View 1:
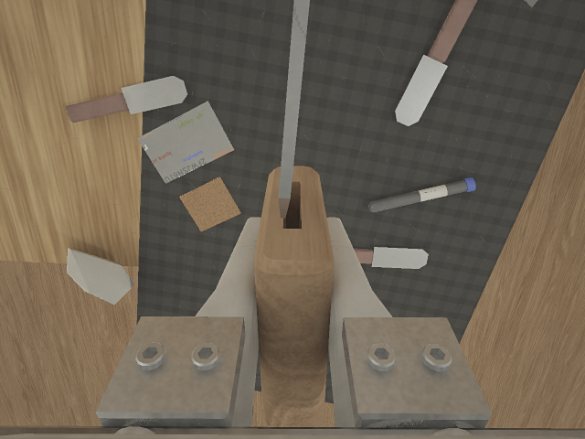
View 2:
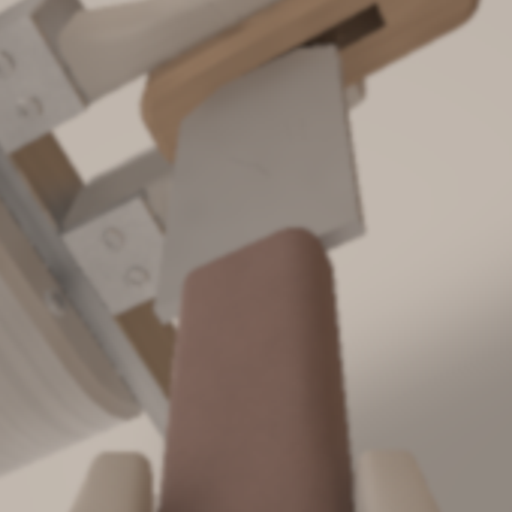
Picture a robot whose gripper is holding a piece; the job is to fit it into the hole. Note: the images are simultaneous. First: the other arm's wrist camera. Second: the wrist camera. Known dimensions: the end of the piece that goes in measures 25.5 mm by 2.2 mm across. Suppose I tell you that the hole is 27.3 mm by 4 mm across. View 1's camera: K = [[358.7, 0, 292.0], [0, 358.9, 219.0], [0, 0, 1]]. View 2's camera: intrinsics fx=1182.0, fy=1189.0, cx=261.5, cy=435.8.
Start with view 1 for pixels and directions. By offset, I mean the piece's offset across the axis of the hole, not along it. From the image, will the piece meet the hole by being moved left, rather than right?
No

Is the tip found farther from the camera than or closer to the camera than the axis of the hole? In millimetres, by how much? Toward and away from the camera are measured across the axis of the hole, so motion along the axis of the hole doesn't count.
Closer, 6.5 mm

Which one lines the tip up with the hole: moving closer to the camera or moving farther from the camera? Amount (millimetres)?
Farther, 6.5 mm

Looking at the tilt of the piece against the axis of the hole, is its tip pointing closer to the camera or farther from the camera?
Farther

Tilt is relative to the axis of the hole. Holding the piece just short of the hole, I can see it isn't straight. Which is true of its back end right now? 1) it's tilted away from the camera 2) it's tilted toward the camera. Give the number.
2

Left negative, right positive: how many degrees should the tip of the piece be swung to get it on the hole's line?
5°

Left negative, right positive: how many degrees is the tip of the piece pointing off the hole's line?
-5°
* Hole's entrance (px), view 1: (292, 201)
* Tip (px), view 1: (284, 203)
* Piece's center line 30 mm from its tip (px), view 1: (297, 60)
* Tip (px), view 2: (259, 71)
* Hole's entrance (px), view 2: (302, 57)
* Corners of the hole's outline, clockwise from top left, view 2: (218, 88), (376, 1), (387, 25), (231, 110)
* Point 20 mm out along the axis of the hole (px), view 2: (307, 92)
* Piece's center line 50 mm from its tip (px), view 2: (258, 222)
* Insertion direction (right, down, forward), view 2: [-0.01, -0.52, 0.86]
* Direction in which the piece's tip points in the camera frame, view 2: [0.00, -0.61, 0.80]
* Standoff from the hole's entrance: 2.6 mm
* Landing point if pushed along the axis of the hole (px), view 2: (259, 67)
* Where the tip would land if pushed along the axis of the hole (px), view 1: (284, 213)
